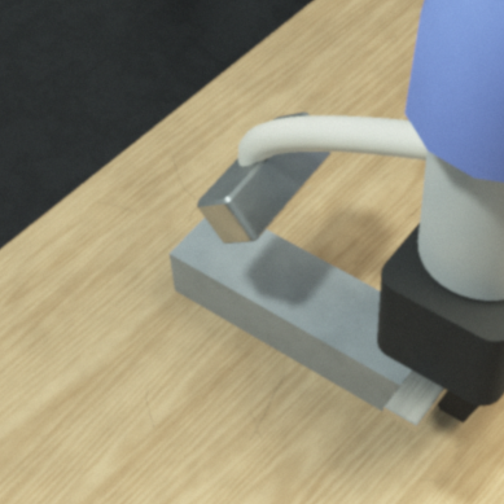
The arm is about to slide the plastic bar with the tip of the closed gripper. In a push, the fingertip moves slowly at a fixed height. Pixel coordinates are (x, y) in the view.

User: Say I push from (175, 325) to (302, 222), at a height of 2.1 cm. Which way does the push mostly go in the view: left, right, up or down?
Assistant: right

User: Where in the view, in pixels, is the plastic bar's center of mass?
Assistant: (306, 309)

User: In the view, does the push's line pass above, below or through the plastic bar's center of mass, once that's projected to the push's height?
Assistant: Above it

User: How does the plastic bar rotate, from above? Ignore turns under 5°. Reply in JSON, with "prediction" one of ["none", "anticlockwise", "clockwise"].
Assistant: {"prediction": "clockwise"}
